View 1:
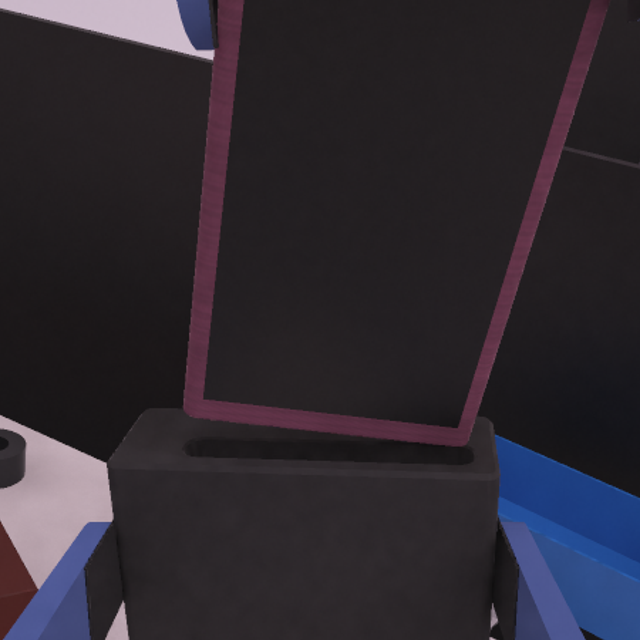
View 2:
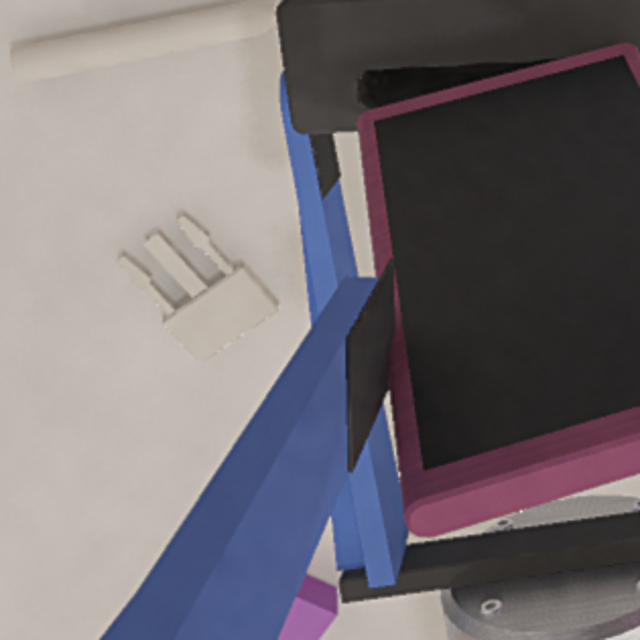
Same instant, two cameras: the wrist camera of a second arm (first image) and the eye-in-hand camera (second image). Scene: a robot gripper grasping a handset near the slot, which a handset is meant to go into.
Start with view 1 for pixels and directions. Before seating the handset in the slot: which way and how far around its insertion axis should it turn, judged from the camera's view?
clockwise 8°
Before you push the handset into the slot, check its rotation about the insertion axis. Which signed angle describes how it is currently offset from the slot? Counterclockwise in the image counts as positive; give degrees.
+8°
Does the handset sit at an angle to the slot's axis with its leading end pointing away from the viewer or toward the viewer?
Away
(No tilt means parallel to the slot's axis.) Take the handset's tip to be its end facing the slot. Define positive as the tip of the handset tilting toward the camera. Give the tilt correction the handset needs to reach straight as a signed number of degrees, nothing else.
13
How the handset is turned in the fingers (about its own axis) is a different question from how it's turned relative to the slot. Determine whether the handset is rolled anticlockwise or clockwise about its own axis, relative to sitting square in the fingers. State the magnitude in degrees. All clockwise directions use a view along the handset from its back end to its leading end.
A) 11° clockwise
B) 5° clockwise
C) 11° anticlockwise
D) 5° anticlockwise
C
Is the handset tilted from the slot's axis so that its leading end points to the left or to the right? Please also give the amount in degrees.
10° left
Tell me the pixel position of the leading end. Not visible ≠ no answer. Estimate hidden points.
(327, 423)
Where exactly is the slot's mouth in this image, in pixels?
(328, 450)
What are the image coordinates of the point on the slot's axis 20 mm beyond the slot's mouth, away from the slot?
(326, 352)
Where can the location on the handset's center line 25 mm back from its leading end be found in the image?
(350, 311)
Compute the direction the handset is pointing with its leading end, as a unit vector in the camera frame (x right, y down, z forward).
[-0.17, 0.80, 0.58]
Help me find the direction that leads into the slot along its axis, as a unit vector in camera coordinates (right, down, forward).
[0.01, 0.92, 0.40]
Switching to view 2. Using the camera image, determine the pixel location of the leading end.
(500, 90)
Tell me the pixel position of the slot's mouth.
(502, 83)
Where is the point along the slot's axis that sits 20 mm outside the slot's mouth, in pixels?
(494, 117)
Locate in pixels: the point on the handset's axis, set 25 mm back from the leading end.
(521, 158)
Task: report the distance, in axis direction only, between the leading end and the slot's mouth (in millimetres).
5.5
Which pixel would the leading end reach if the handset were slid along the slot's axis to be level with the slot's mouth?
(502, 82)
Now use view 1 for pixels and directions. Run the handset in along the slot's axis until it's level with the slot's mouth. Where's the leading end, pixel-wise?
(328, 449)
